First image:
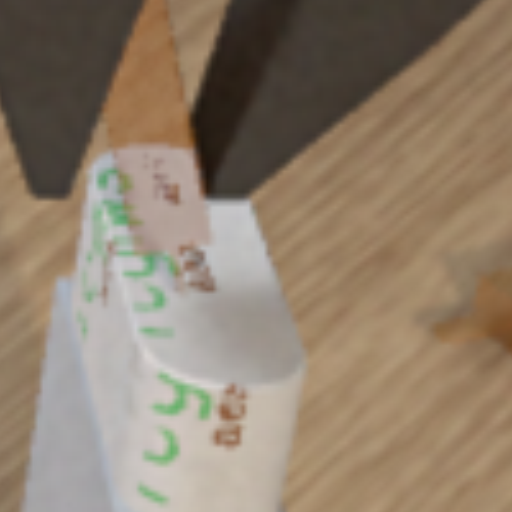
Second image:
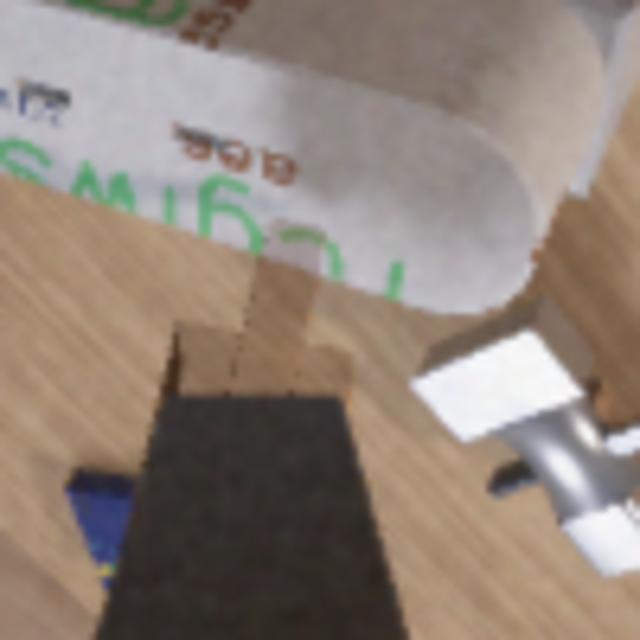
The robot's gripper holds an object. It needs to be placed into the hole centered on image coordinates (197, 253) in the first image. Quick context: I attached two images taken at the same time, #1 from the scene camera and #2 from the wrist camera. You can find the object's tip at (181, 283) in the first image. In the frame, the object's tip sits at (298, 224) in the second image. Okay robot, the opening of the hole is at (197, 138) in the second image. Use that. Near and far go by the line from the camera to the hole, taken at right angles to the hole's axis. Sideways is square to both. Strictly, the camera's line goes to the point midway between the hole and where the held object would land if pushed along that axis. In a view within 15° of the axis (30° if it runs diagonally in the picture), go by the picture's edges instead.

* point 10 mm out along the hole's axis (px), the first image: (208, 188)
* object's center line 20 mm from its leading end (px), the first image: (158, 172)
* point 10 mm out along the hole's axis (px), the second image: (145, 207)
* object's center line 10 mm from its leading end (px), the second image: (274, 328)
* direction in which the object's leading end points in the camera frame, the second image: [0.20, -0.92, 0.33]
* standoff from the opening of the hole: 2 mm
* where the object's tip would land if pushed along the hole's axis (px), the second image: (306, 211)
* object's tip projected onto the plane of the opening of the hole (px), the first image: (178, 295)
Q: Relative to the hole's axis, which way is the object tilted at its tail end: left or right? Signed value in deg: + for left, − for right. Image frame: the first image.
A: 14.0
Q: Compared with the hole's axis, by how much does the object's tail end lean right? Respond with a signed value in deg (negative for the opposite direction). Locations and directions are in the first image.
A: -14.0
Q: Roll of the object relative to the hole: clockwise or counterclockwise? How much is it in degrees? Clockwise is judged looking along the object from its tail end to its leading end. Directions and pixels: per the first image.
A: Can't tell exactly from this view: somewhere between 21.0° clockwise and 10.0° counterclockwise. A closer look or another angle would help.
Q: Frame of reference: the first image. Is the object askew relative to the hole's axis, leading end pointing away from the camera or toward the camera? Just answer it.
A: away
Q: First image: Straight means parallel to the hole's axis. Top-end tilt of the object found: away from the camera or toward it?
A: The top end is tilted 16.0° toward the camera.
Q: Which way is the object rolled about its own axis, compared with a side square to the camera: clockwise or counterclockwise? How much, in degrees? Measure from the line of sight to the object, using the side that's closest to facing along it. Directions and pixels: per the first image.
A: Unclear from this view: probably between 28.0° clockwise and 31.0° counterclockwise. A closer look or another angle would help.
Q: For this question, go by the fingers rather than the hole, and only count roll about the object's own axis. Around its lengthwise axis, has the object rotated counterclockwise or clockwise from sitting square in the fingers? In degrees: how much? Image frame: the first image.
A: Can't tell exactly from this view: probably between 29.0° clockwise and 2.0° counterclockwise. I'd look again from closer, or from another side.
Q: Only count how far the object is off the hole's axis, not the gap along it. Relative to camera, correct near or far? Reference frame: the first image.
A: Far
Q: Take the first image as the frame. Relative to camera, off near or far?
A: Near
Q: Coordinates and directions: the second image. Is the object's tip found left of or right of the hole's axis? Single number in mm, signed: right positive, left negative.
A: 11
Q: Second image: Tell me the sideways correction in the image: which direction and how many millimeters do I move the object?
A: Left, 11 mm
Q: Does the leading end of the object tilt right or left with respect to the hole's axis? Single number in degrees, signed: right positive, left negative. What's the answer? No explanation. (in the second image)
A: -17.4
